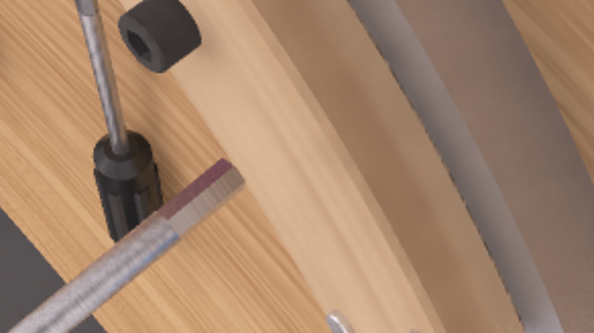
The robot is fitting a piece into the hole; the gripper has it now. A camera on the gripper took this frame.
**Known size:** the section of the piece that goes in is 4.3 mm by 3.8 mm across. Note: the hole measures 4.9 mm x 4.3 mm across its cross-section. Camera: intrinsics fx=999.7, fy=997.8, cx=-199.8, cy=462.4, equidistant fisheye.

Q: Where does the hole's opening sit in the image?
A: (139, 46)
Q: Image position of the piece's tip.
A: (235, 171)
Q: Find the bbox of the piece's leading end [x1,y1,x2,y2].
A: [223, 156, 246, 186]
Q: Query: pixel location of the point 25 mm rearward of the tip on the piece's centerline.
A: (64, 310)
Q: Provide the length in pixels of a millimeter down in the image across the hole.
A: 8.5
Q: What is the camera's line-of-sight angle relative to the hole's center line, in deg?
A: 69°
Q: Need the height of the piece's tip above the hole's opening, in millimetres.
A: 2.9 mm
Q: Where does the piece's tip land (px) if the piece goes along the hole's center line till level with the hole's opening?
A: (253, 157)
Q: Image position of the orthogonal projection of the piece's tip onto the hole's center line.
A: (121, 59)
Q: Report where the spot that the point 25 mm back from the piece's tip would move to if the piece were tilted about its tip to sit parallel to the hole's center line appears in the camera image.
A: (63, 304)
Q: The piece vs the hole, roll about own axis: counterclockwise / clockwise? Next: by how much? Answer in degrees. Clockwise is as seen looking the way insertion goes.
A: Clockwise, 1°
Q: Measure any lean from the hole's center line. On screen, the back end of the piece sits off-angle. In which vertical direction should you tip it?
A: Up
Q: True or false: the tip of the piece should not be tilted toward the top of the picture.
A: True
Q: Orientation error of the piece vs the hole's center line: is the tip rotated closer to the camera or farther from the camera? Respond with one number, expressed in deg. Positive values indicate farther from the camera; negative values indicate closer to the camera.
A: -7
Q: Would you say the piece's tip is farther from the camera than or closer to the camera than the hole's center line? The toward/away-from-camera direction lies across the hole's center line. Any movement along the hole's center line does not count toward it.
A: Closer
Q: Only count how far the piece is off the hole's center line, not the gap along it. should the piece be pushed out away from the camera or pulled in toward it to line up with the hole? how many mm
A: pushed out away from the camera, 7.5 mm
